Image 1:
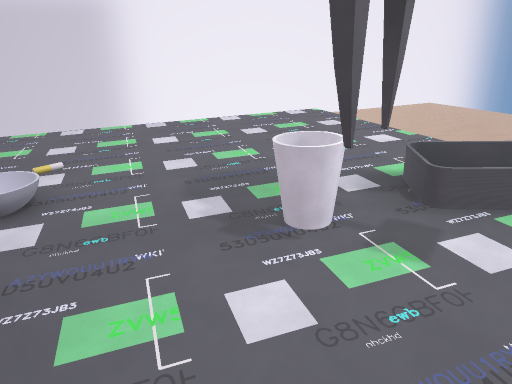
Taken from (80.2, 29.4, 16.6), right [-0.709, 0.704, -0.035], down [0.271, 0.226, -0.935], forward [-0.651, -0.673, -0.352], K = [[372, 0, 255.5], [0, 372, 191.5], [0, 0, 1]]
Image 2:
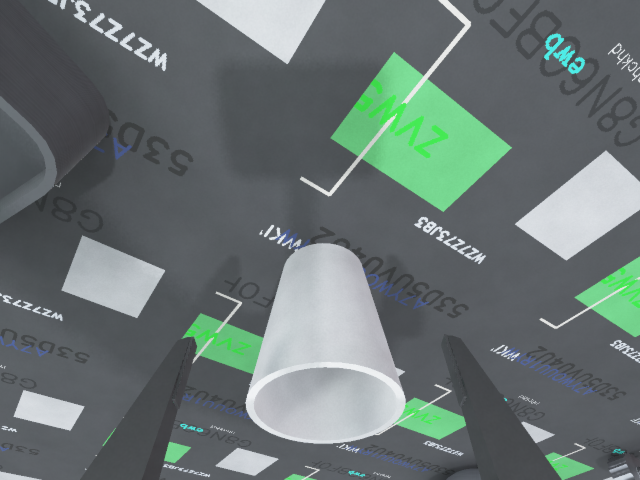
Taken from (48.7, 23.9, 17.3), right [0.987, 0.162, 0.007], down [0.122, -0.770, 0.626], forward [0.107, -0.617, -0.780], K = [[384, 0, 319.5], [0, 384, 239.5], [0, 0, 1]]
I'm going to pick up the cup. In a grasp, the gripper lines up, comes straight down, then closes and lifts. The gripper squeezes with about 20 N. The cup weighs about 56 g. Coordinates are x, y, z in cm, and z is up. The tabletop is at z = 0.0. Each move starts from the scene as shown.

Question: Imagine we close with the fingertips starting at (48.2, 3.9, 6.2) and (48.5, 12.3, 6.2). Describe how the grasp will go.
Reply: It slips out as the fingers close.

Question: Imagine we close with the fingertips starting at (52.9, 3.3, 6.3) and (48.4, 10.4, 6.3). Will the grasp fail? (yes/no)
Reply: no
